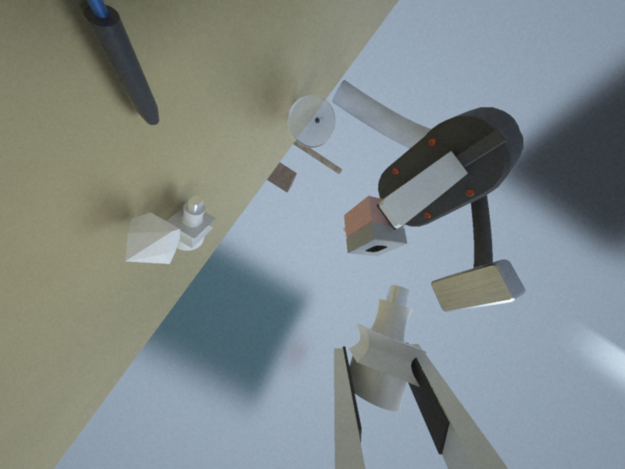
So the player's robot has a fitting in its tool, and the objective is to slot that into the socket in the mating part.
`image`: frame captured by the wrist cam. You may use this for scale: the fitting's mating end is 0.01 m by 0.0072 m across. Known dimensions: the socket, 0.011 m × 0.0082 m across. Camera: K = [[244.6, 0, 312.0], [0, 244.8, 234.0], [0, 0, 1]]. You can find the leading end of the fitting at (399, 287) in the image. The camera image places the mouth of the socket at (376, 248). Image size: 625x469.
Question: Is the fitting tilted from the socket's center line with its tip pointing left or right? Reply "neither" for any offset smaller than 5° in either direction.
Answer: right

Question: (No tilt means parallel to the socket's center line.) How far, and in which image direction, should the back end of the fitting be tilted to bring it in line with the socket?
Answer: 22.9° to the right

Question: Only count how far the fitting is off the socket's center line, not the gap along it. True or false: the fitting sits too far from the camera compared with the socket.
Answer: False

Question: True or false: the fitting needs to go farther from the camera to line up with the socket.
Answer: True

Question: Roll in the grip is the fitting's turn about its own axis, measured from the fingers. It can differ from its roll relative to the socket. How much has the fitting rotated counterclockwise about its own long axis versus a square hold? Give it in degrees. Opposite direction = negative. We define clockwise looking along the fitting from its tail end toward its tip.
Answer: 1.4

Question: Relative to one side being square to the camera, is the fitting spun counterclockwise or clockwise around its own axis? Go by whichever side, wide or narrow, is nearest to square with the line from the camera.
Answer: clockwise

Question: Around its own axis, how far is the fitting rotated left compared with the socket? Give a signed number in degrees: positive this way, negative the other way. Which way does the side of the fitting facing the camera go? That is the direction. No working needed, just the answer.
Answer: 24.8

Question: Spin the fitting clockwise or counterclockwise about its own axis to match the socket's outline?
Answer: clockwise
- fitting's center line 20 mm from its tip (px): (387, 333)
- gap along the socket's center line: 21.9 mm
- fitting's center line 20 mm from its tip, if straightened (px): (407, 336)
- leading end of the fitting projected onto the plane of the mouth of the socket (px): (391, 241)
